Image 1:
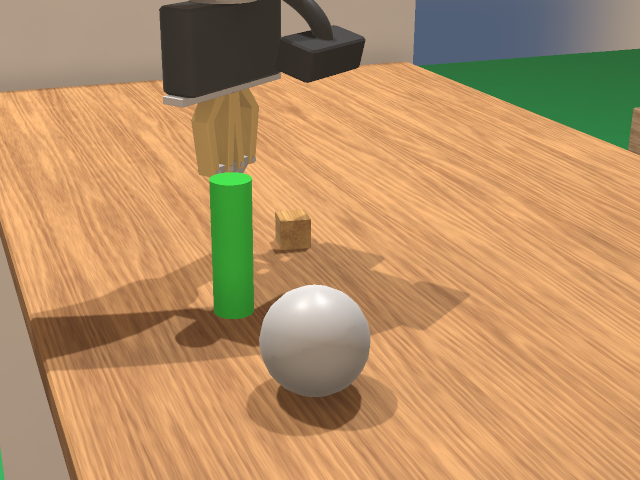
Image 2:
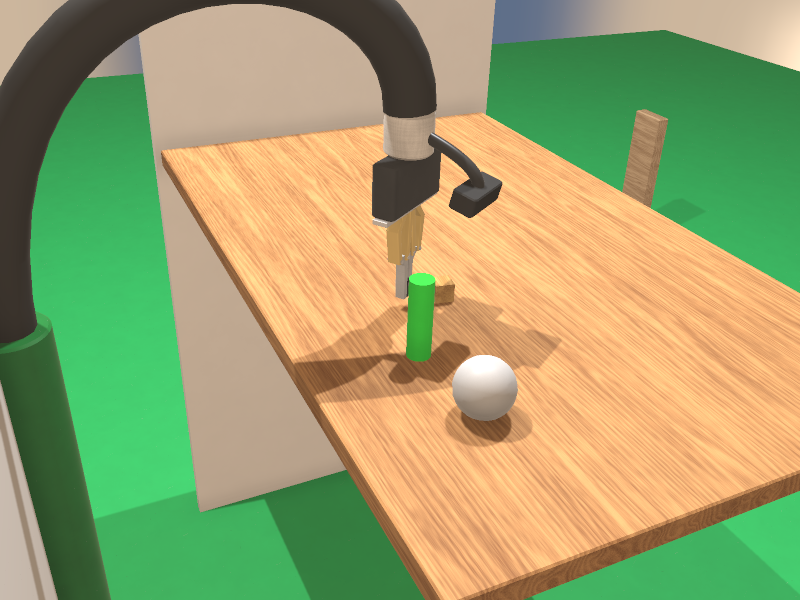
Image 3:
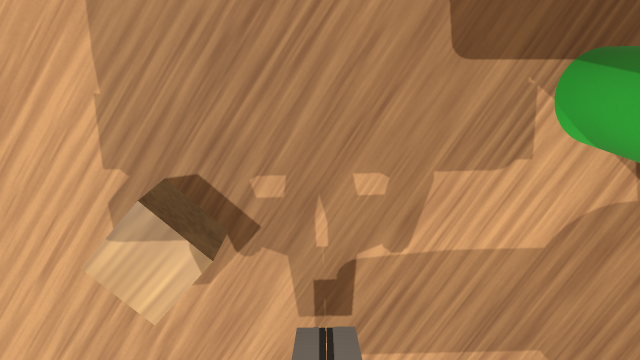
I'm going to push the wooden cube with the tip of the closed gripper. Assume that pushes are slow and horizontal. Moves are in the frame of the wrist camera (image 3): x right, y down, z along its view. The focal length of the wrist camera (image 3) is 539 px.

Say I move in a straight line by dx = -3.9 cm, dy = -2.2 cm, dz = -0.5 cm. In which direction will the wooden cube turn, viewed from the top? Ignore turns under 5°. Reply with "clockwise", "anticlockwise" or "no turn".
no turn

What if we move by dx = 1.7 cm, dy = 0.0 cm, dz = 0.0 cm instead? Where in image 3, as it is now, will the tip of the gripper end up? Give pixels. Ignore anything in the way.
[384, 346]
